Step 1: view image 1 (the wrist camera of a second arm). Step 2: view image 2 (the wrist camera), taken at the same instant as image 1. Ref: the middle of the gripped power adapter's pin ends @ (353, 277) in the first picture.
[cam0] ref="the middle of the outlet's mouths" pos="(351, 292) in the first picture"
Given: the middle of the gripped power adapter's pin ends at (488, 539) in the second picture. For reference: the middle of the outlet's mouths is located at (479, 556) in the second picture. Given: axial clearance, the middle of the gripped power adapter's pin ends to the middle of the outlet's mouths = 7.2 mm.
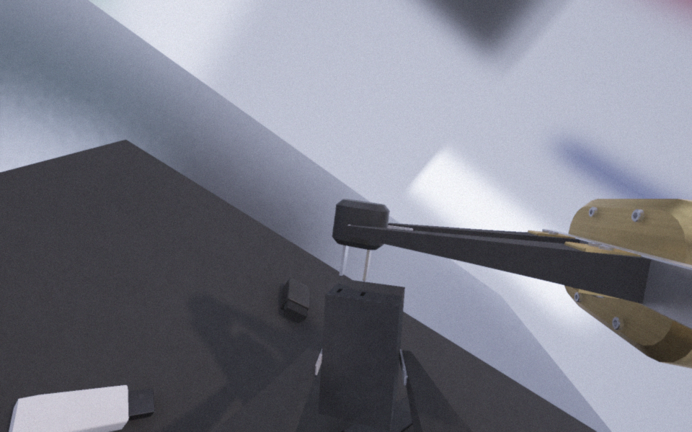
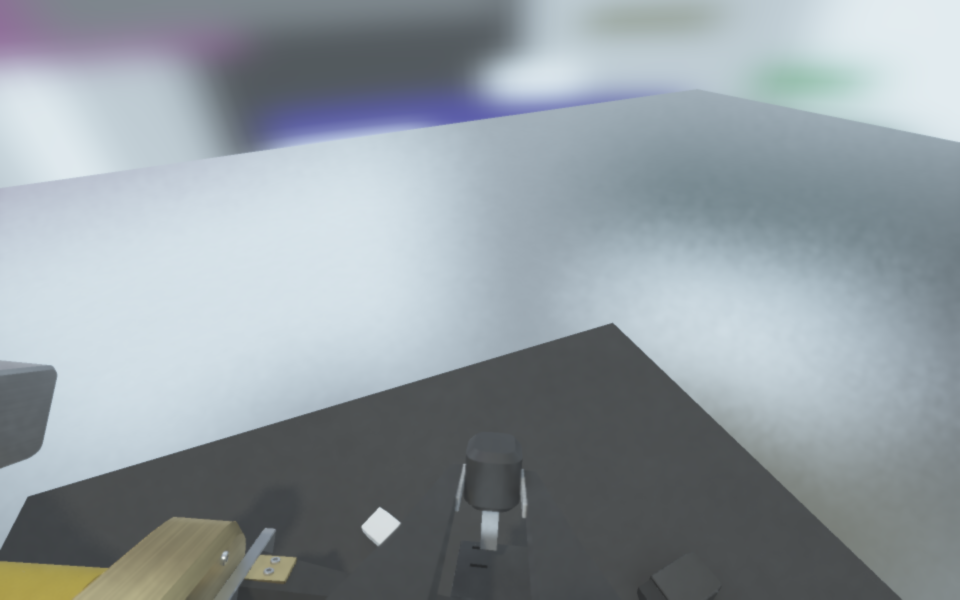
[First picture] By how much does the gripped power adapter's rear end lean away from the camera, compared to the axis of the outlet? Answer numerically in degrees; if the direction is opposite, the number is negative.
-1
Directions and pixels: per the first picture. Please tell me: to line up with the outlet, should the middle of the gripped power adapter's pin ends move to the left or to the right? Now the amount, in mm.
Left, 1 mm
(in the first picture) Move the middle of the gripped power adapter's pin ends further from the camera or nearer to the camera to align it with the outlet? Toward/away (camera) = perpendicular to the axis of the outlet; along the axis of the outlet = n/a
Nearer
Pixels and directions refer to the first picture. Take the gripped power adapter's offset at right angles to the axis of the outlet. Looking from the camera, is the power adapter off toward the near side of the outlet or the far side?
Far side
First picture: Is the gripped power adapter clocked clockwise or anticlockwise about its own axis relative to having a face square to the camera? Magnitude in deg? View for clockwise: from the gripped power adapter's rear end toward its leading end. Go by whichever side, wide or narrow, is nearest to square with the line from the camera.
Clockwise, 11°
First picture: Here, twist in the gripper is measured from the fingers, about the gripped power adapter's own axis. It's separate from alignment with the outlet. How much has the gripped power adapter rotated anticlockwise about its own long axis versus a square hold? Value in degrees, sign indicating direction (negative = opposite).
0
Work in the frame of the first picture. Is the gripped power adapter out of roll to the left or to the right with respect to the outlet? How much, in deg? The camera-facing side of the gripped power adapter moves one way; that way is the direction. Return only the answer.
0°
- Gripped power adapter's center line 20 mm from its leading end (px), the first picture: (358, 240)
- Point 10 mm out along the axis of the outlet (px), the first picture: (352, 273)
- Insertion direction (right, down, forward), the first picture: [-0.06, 1.00, 0.07]
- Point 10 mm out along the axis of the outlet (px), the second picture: (481, 531)
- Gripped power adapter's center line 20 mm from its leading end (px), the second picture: (491, 491)
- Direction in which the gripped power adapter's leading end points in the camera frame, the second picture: [-0.06, 1.00, 0.06]
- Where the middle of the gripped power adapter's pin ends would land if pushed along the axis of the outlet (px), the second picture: (487, 557)
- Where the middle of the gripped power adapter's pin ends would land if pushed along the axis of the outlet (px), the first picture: (352, 290)
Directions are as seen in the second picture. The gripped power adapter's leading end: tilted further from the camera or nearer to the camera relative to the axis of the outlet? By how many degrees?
Further, 4°
